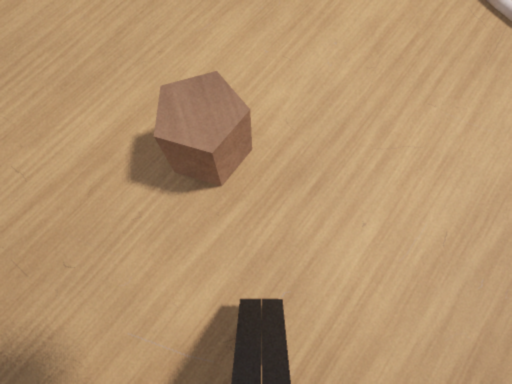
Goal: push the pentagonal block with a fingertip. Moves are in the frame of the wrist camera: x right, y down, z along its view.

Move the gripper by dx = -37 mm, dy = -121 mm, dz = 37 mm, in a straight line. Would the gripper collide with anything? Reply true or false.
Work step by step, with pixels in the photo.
Path of the gripper's tip: [261, 313] to [182, 35]
Height above the table: 6 mm to 17 mm
After 52 mm, a finger hits the pentagonal block at [217, 169].
Answer: true

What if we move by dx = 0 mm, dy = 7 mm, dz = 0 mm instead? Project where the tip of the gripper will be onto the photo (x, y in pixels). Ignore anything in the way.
[261, 333]
